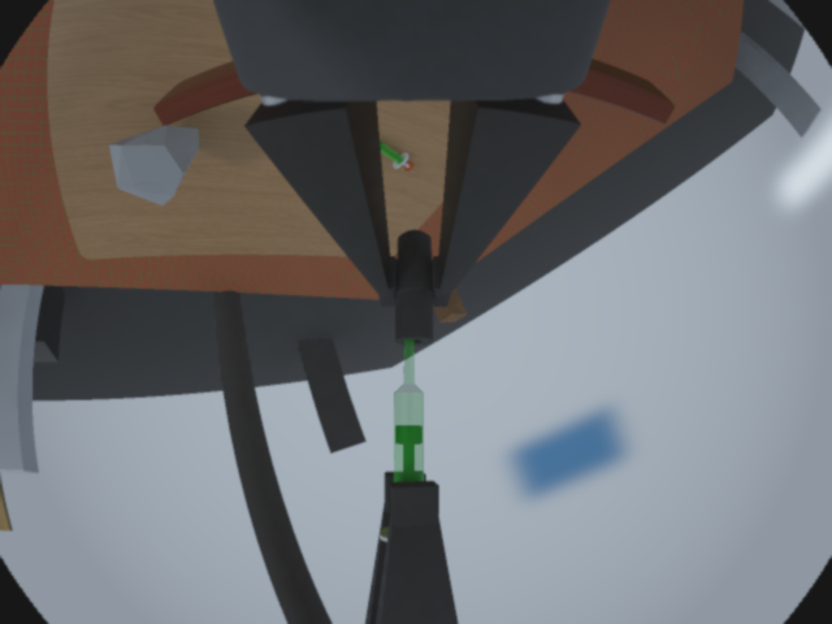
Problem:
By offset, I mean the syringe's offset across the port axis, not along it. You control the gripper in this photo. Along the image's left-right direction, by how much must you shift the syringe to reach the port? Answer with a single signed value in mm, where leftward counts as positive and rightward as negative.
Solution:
-1.7 mm

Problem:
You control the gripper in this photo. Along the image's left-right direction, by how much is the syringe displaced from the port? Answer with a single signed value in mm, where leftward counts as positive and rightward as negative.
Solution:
+1.7 mm
